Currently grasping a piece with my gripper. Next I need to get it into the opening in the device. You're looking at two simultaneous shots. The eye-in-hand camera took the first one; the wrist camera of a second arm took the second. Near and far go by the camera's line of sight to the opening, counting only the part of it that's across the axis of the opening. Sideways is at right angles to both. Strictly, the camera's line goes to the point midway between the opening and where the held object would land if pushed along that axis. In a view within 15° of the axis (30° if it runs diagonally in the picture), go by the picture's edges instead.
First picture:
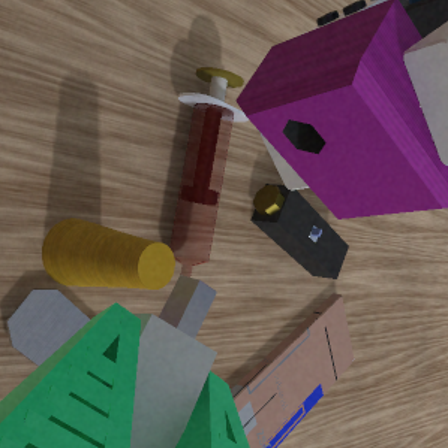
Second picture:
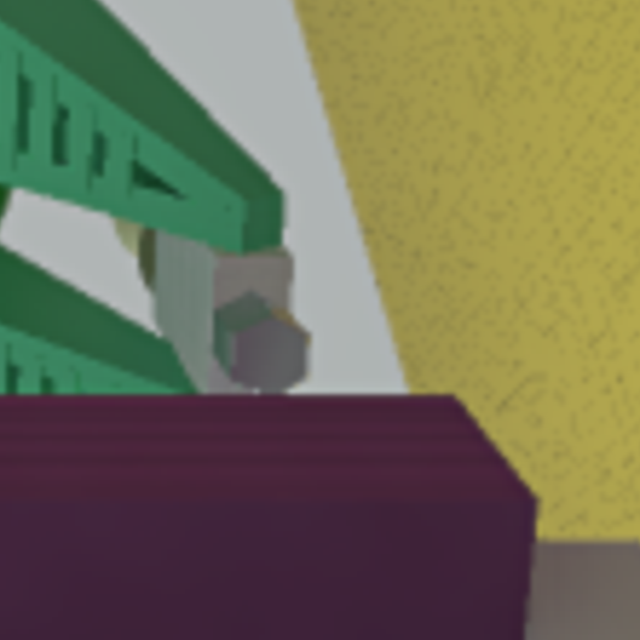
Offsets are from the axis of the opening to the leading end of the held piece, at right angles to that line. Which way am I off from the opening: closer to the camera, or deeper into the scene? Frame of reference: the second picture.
Deeper into the scene.
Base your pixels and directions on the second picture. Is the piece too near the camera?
No
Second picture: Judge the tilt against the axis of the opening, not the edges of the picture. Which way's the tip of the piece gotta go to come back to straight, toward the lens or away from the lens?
Away
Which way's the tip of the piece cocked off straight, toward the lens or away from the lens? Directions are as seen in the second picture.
Toward
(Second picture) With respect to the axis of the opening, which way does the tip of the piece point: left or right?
Right
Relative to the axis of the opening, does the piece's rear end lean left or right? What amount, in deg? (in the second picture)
Left, 2°
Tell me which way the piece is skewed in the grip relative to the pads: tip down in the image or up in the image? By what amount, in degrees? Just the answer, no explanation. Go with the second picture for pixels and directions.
Up, 6°
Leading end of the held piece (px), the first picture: [197, 286]
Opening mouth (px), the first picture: [303, 137]
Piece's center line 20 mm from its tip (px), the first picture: [137, 409]
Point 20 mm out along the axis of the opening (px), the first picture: [248, 232]
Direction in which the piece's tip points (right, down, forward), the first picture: [0.34, -0.86, 0.37]
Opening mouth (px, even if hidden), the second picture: [260, 520]
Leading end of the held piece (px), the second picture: [270, 358]
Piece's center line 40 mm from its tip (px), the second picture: [189, 249]
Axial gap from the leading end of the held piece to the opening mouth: 29.3 mm
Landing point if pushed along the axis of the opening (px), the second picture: [365, 532]
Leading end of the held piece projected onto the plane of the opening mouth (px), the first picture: [281, 146]
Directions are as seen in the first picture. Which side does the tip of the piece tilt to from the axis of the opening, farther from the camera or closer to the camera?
Closer
